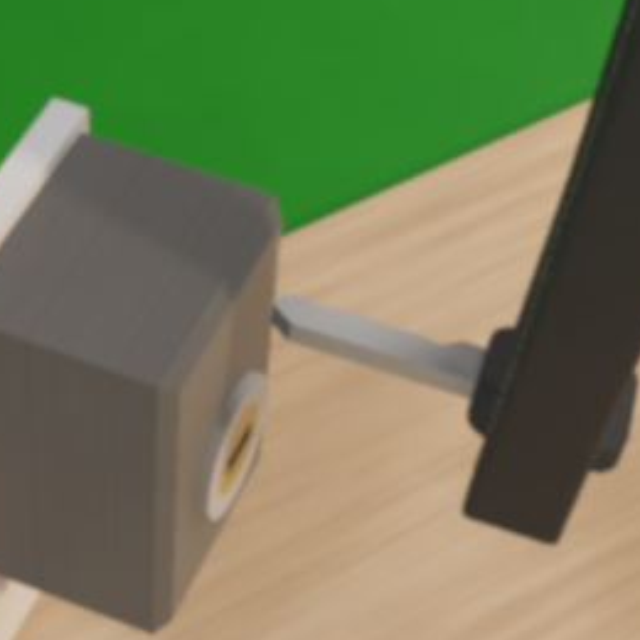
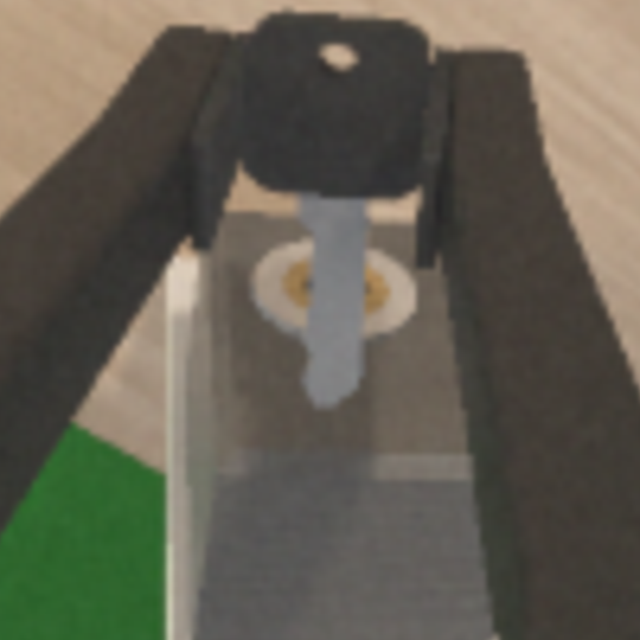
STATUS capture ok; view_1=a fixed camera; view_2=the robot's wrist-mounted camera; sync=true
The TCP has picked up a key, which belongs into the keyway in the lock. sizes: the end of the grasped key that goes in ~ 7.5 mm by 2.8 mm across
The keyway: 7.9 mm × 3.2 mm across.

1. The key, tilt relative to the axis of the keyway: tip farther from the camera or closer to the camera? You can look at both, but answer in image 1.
closer

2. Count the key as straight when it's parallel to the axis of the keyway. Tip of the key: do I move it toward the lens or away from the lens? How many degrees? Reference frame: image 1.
Away from the lens, 7°

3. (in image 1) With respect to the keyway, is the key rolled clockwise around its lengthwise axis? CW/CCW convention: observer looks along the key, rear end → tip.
yes

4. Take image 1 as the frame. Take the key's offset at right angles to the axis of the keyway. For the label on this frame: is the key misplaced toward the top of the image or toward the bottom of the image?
Top

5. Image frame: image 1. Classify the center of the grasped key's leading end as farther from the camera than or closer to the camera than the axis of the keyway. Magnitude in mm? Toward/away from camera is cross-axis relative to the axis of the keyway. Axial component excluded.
closer, 17 mm

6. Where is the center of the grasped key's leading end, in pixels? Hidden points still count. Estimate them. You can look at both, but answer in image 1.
(274, 308)

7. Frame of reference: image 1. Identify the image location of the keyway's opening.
(238, 448)

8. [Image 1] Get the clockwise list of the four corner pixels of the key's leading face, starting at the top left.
(278, 294), (274, 312), (269, 322), (274, 304)

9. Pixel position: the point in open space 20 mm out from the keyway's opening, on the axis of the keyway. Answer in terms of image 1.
(378, 498)

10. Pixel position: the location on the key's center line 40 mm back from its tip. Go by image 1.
(583, 407)

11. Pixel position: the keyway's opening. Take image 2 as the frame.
(336, 286)

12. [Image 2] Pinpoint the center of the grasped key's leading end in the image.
(325, 398)

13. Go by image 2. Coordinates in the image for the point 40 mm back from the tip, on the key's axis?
(338, 73)

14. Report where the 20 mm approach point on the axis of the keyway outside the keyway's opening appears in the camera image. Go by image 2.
(359, 150)

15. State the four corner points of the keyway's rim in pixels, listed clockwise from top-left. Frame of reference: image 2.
(303, 277), (366, 280), (368, 295), (305, 292)

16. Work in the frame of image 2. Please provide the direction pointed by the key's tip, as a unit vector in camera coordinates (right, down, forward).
[-0.07, 0.92, 0.40]

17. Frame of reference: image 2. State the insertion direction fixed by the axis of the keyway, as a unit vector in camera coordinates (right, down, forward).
[-0.18, 0.88, 0.45]

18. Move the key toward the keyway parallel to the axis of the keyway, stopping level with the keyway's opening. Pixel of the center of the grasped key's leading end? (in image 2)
(323, 412)

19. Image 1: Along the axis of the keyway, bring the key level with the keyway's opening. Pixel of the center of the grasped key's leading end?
(259, 303)
